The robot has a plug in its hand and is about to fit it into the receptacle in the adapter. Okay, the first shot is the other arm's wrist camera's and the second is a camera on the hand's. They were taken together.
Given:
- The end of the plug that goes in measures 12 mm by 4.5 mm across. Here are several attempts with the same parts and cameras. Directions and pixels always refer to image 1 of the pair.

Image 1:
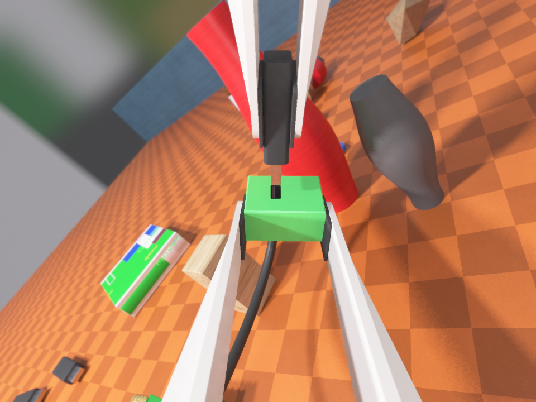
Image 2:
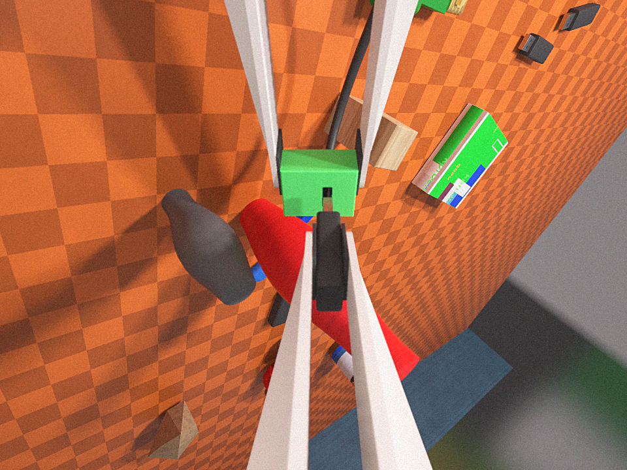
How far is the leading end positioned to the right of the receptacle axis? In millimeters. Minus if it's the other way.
0.0

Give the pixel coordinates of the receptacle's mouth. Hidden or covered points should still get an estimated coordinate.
[275, 190]

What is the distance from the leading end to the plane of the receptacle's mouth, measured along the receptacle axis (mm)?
7.3

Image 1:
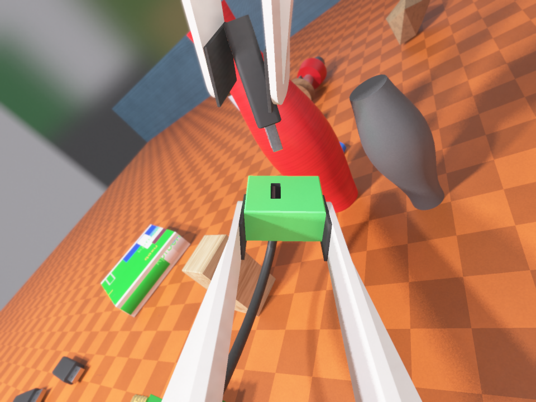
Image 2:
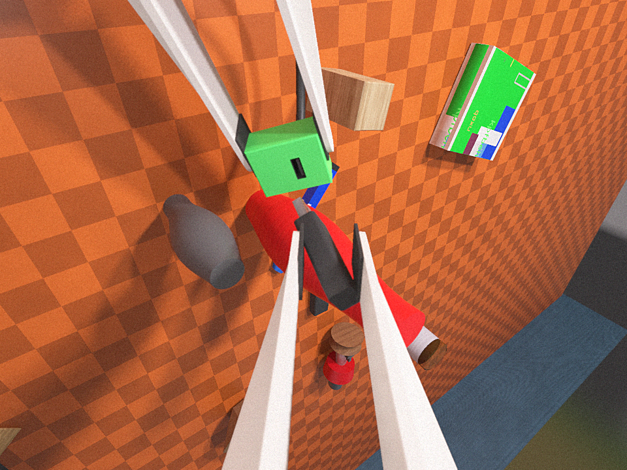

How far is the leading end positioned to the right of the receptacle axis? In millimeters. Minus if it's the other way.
0.1

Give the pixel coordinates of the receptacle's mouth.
[275, 190]

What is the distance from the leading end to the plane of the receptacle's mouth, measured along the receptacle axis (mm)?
18.9
